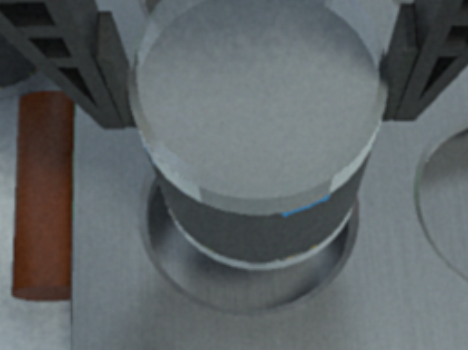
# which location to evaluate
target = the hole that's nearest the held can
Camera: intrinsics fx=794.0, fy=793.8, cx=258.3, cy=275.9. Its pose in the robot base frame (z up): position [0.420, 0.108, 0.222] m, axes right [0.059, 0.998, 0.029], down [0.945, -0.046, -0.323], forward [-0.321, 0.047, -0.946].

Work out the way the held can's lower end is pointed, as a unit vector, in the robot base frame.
[-0.09, 0.05, -1.00]
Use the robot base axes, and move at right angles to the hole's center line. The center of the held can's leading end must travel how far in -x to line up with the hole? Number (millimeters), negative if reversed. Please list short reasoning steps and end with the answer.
Move right ≈ -2.4 mm, along [0.11, 0.99, 0.00]
Move away from the camera ≈ -2.0 mm, along [-0.99, 0.11, 0.00]
x: -2.4 × 0.11 + -2.0 × -0.99 = 1.7 mm
=> -1.7
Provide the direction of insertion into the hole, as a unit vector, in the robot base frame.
[0.00, 0.00, -1.00]
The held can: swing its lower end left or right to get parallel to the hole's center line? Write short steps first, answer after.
Lower end at [260, 178]
50 mm back along its center line: [257, 80]
If it were straight, that would be at [268, 59]
The difference has a component of 9.8 px left
At about 5.42 px/mm, that's 9.8 / 5.42 = 1.8 mm
Its back end leans asin(1.8 / 50) = 2° that way, so its lower end points right
=> left
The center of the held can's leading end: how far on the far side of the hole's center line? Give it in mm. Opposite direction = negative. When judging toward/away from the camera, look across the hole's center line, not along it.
+2.0
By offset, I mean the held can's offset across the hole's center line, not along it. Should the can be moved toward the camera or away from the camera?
toward the camera
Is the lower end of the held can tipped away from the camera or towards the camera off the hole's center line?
away
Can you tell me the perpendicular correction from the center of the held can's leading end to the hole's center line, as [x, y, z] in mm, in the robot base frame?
[1.8, -2.6, 0.0]
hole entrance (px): [249, 209]
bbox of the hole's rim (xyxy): [146, 118, 351, 308]
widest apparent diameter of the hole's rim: 206 px
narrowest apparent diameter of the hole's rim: 189 px
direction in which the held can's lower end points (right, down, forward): [0.01, 0.24, 0.97]
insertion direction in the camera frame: [-0.03, 0.32, 0.95]
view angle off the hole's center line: 24°
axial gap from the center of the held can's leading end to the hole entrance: 14.8 mm
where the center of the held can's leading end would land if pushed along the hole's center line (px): [258, 202]
